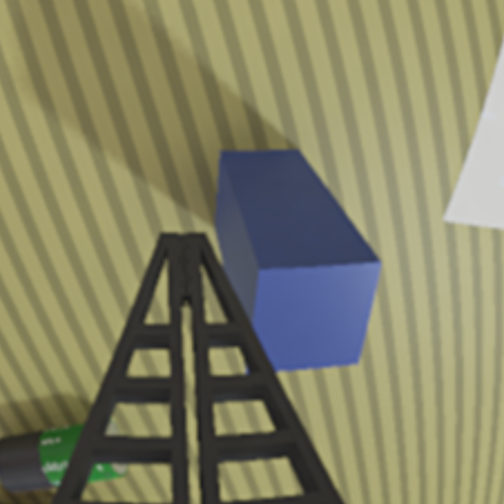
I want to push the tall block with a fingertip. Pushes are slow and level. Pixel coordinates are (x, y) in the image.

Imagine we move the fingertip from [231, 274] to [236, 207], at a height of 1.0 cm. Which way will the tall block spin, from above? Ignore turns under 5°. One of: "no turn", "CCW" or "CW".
CW
